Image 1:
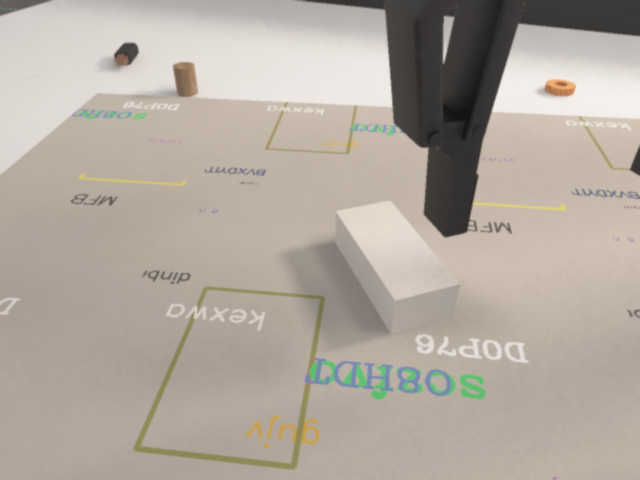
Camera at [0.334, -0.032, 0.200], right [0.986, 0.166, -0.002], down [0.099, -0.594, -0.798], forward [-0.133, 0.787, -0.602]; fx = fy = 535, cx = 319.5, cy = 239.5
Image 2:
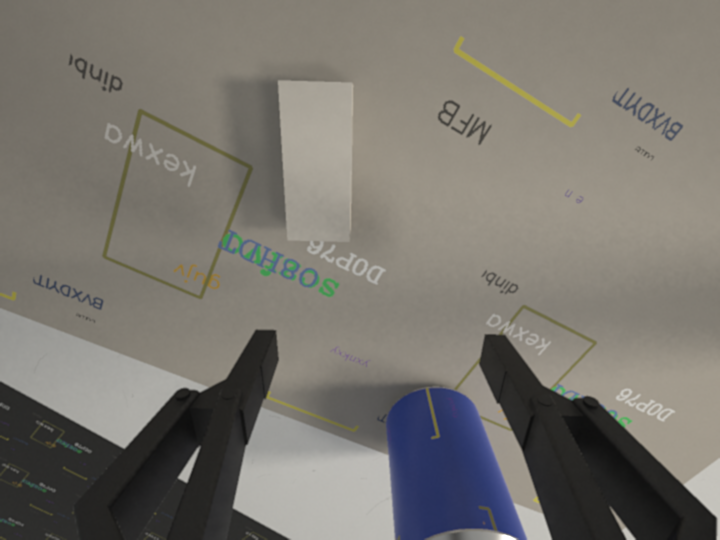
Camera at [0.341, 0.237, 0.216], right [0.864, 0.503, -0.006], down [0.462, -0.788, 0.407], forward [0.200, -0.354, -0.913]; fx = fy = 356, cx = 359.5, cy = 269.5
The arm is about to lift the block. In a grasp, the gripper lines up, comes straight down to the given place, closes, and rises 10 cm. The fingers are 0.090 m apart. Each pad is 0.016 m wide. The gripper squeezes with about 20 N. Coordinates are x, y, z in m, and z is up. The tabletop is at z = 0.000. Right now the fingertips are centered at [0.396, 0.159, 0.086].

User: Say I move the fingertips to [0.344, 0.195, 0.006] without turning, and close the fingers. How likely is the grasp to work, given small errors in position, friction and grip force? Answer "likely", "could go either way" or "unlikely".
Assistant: likely

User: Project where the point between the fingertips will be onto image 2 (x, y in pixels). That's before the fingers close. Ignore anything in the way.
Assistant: [328, 182]

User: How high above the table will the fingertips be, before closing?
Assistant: 0.006 m
